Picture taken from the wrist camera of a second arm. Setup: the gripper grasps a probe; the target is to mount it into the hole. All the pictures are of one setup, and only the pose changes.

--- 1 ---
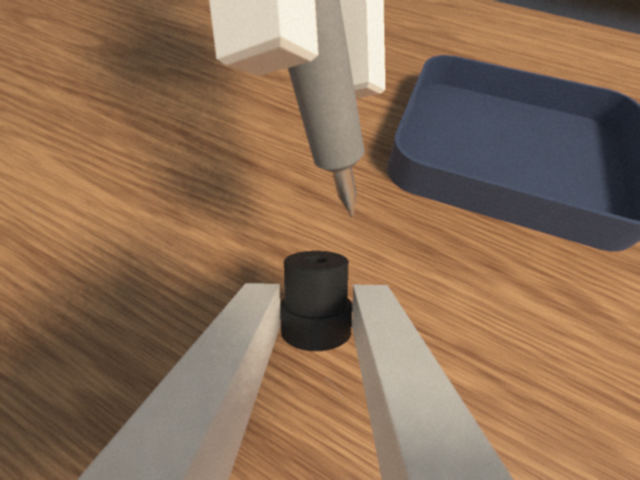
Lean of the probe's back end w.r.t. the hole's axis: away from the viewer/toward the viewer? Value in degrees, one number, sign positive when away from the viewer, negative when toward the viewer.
-27
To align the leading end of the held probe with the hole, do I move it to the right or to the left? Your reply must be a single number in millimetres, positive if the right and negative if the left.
-10
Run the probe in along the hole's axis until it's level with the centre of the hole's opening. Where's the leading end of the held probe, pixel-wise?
[351, 254]

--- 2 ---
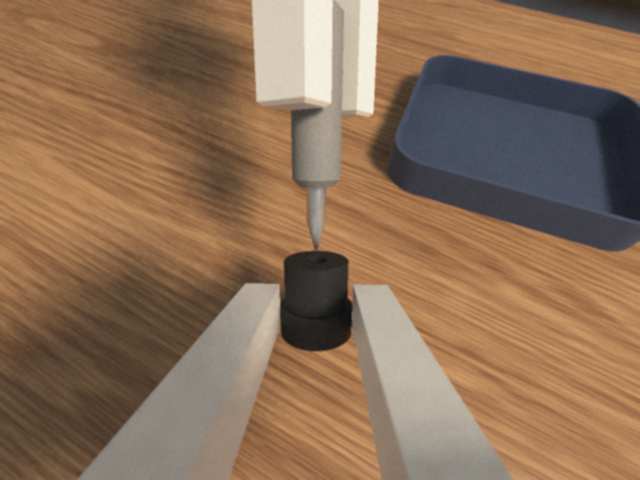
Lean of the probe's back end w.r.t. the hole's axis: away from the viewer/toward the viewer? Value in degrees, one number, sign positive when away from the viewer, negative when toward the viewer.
0
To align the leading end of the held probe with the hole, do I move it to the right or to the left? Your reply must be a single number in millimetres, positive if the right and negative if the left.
0
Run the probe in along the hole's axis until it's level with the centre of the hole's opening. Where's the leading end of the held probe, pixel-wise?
[316, 259]

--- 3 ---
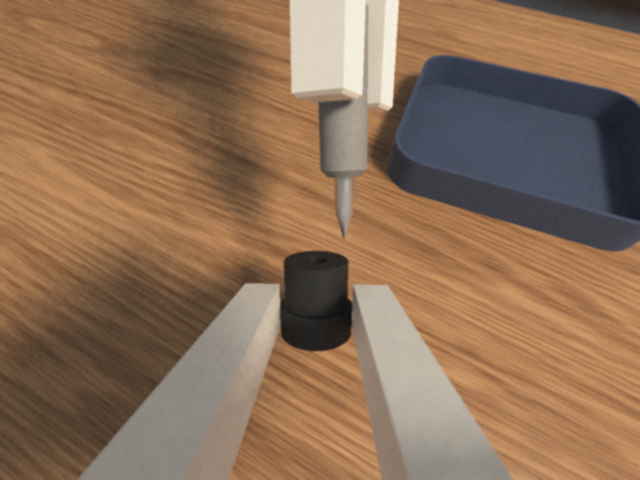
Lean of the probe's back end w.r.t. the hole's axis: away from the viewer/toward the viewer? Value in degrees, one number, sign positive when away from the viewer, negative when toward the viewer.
-1
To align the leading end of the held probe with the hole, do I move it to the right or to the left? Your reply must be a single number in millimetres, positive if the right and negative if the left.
-8
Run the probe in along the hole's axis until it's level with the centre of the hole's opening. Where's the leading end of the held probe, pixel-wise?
[343, 254]

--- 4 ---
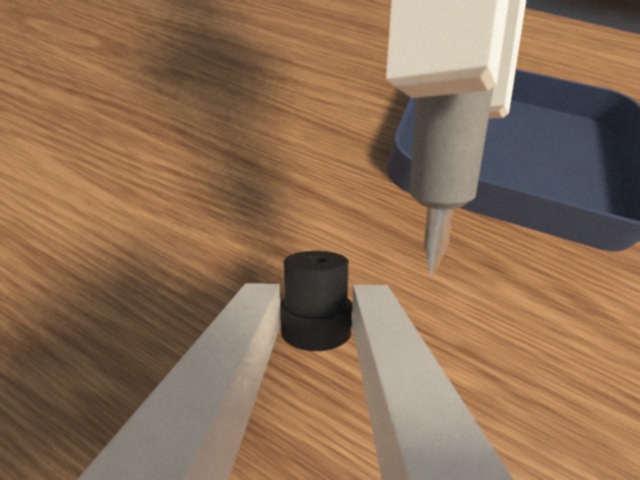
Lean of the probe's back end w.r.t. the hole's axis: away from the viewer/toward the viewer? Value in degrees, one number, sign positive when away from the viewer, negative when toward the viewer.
-10
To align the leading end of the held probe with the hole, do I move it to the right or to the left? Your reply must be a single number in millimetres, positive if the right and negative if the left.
-31
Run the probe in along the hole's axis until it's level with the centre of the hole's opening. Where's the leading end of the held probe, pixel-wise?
[431, 282]

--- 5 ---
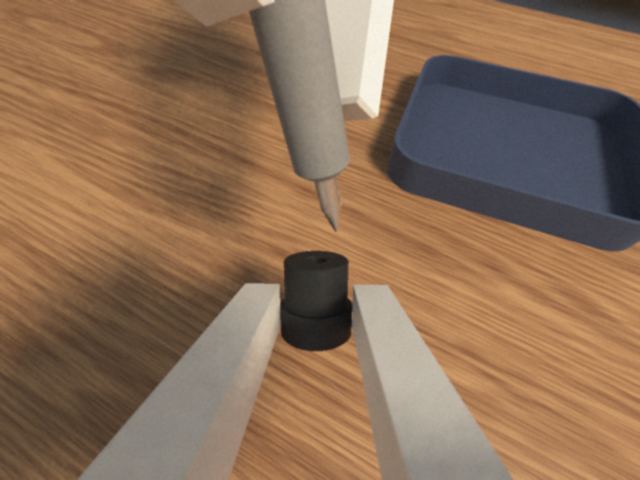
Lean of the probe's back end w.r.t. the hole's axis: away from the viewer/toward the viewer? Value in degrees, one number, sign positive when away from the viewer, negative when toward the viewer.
-25
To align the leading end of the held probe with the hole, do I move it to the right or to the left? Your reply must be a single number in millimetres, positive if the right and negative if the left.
-6
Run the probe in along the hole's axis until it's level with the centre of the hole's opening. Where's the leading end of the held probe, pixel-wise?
[335, 264]

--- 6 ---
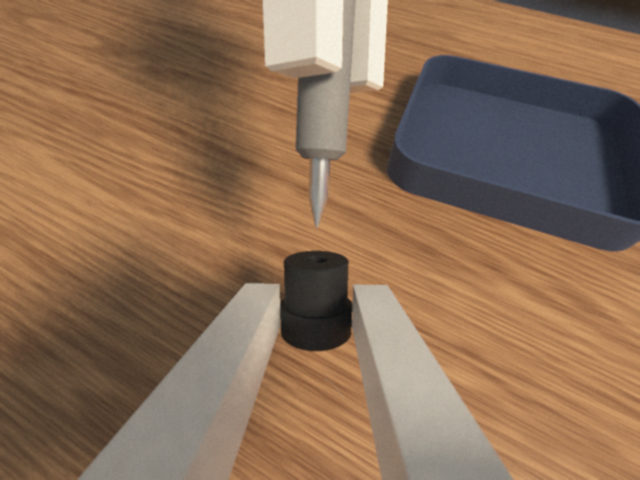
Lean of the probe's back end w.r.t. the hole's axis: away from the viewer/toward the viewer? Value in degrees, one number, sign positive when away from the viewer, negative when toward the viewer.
4
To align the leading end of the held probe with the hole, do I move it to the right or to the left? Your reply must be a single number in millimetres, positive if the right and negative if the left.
0
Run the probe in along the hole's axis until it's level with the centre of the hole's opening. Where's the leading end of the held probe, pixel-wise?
[316, 262]

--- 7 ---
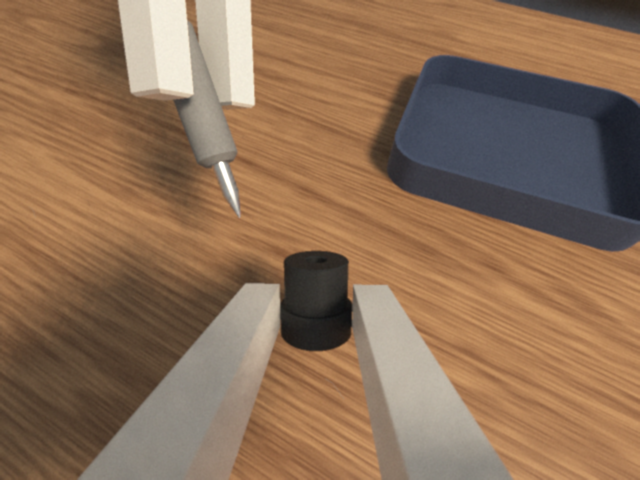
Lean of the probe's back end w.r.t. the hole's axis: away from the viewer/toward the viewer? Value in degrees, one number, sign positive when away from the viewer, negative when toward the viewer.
8
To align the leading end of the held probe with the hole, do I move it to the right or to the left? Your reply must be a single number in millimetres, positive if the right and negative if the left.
23
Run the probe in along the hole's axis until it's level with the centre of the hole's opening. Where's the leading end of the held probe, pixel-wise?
[241, 244]

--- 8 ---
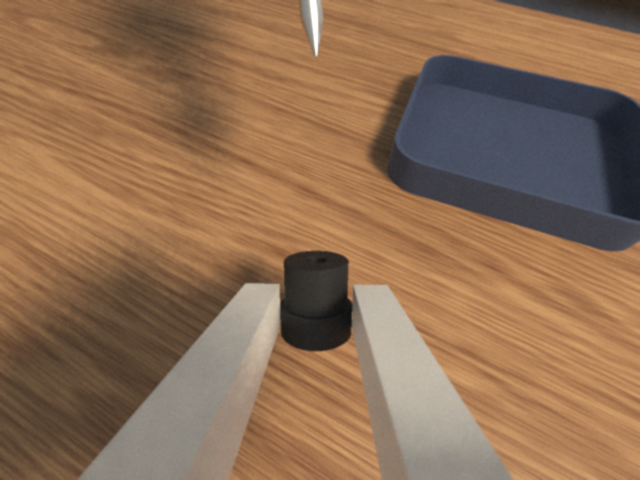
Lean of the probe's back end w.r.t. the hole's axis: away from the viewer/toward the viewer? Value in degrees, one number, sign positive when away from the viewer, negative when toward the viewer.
6
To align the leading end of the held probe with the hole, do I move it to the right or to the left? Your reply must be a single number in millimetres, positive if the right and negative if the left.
0
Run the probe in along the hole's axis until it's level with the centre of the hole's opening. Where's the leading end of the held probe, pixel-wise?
[316, 259]
